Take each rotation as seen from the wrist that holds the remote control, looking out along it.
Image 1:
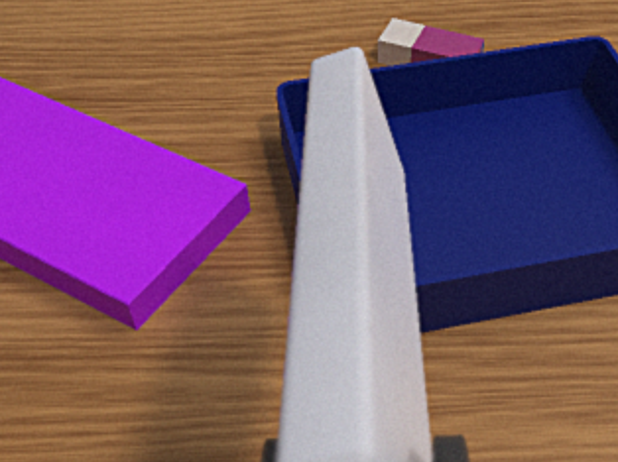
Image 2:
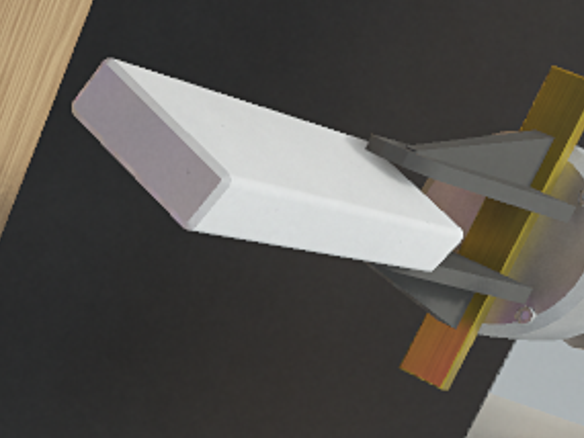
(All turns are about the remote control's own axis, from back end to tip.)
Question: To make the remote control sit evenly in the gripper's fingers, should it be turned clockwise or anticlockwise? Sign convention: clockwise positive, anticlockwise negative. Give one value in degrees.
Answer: +17
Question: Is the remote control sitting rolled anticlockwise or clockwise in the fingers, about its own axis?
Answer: anticlockwise
